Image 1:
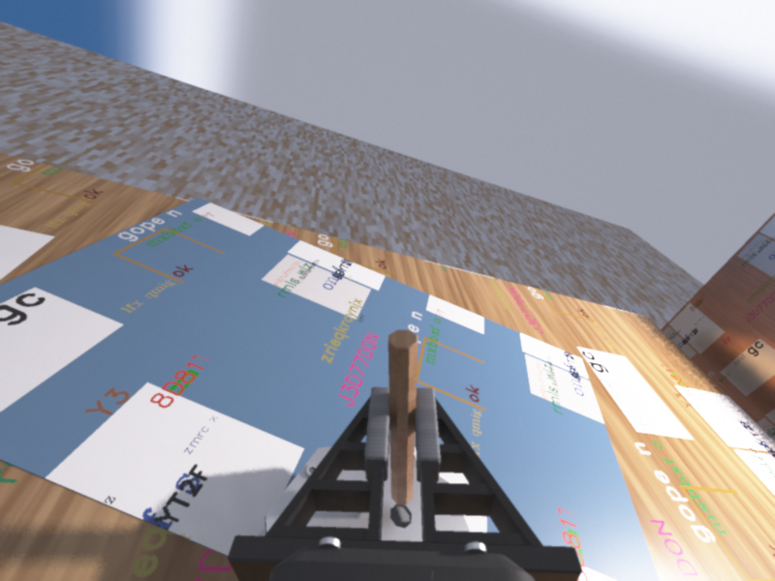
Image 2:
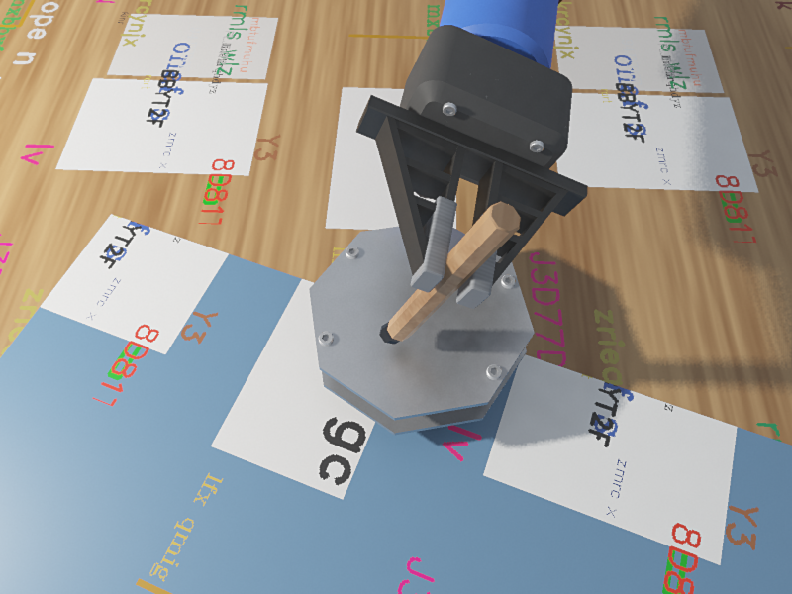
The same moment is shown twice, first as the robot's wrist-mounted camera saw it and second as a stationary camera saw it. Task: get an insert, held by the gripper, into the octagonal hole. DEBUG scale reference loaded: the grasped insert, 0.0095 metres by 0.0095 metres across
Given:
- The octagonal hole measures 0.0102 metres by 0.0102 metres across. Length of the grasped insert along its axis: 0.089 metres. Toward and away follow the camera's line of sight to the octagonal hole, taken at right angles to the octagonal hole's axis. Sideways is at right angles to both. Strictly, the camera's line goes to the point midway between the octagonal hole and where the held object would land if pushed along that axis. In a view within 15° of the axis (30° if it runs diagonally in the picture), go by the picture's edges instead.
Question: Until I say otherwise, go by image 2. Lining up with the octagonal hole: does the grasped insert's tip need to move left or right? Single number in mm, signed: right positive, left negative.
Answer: -2.7

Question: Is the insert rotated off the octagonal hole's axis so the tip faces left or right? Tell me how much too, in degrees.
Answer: 19° left

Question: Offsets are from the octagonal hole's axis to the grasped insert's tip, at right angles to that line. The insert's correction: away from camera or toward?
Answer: Away from the camera.

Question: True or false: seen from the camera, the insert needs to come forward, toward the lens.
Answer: False

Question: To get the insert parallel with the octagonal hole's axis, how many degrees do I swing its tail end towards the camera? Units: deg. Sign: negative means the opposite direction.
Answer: -5

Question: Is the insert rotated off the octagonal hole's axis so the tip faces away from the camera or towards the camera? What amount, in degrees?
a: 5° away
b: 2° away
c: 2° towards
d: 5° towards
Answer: a

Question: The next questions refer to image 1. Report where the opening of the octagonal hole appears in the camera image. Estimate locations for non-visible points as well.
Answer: [400, 515]

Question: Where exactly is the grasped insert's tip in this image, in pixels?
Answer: [402, 494]

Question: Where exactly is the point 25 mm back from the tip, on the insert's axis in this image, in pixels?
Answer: [402, 460]

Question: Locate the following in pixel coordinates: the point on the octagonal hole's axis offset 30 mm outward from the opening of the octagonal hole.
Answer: [426, 481]

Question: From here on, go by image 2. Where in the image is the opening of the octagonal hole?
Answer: [392, 332]

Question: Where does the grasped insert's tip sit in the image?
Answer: [398, 329]

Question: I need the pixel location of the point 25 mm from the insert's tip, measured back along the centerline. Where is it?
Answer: [421, 305]

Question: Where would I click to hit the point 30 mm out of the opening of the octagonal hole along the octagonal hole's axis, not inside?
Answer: [391, 296]

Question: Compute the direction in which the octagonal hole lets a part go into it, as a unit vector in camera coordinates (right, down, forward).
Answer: [0.00, 0.51, 0.86]

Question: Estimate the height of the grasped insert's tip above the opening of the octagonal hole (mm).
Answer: 10.6

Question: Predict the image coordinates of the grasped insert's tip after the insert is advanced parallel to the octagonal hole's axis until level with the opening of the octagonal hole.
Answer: [398, 341]

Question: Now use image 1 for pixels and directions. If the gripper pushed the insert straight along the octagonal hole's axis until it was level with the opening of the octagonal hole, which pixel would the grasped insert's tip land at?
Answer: [394, 505]
